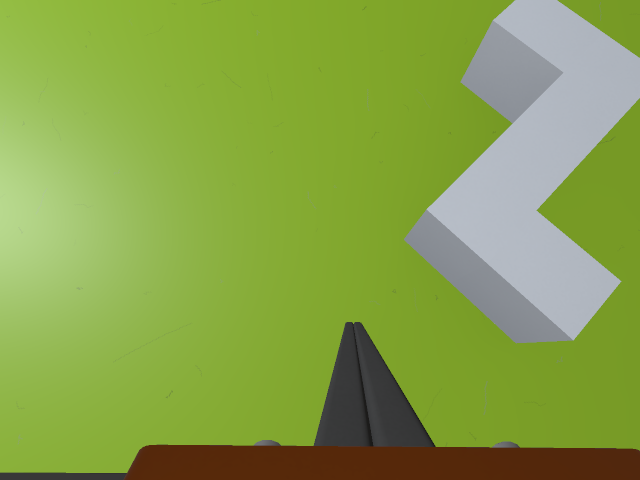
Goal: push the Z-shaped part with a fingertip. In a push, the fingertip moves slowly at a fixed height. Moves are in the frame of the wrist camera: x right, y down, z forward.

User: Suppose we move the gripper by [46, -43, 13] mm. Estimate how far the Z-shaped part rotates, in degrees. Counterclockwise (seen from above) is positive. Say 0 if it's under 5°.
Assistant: 0
